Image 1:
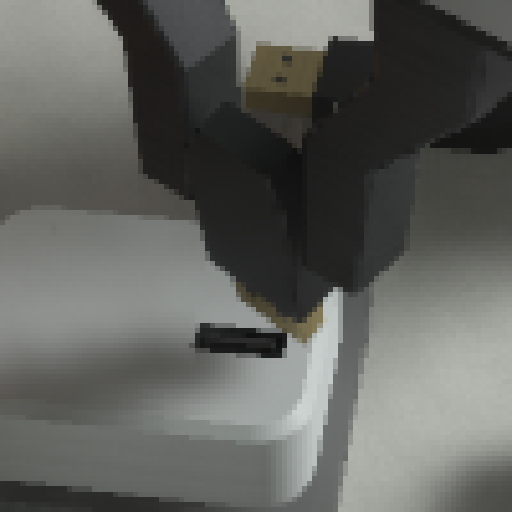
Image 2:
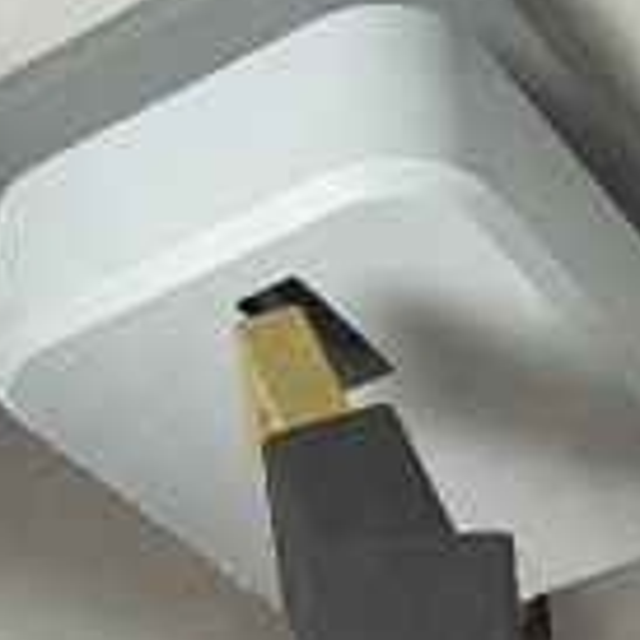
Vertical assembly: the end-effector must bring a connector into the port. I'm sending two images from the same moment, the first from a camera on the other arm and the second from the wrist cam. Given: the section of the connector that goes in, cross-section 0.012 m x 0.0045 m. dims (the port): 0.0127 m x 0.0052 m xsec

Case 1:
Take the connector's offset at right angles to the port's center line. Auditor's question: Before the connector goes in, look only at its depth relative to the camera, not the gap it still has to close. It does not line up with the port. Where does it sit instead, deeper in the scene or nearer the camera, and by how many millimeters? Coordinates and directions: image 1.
Nearer the camera, 1 mm

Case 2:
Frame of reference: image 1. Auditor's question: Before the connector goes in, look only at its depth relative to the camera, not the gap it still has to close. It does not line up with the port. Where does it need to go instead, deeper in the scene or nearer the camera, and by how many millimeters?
Deeper in the scene, 1 mm

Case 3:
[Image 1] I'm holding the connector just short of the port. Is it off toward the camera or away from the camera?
It's off toward the camera.

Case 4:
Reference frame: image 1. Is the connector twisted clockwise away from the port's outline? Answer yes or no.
Yes

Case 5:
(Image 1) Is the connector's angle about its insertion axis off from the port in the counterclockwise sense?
No.

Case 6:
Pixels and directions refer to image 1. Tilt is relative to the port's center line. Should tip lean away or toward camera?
toward

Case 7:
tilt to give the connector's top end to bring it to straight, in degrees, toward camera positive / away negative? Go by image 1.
-18°

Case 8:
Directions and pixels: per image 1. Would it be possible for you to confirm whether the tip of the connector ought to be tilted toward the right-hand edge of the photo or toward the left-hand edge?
It ought to be tilted toward the left-hand edge.

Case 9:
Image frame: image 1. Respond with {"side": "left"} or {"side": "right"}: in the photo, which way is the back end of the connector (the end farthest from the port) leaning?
{"side": "left"}

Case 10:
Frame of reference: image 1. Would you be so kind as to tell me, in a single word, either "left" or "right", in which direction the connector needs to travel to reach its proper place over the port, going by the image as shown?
left
